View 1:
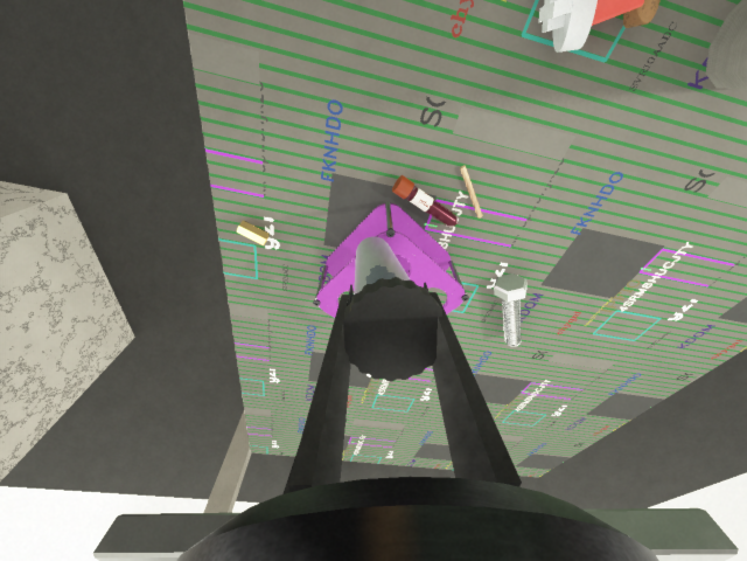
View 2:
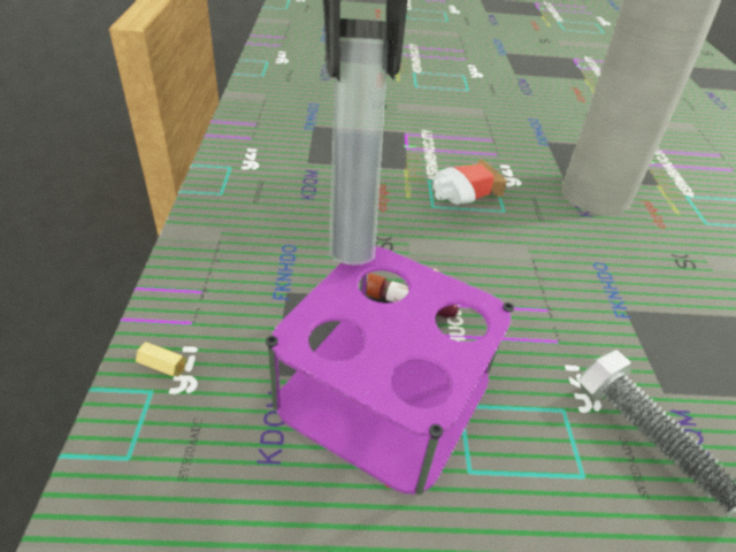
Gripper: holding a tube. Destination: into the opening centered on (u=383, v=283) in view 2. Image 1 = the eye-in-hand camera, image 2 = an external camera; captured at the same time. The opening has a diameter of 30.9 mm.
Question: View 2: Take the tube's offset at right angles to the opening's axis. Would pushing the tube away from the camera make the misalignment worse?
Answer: Yes

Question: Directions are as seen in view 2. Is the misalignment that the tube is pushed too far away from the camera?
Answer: Yes

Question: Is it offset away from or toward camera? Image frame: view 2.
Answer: Away

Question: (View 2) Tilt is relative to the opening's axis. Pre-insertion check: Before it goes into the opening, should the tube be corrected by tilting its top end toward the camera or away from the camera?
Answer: Its top end should be tilted 20° toward the camera.

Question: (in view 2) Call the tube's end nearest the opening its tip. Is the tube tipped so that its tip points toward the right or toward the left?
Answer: Its tip points toward the right.

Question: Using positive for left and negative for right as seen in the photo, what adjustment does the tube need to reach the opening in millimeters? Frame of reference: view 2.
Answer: -21.0 mm

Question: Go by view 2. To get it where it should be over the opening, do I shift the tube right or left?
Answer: right

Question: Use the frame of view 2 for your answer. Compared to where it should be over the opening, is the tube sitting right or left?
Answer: left
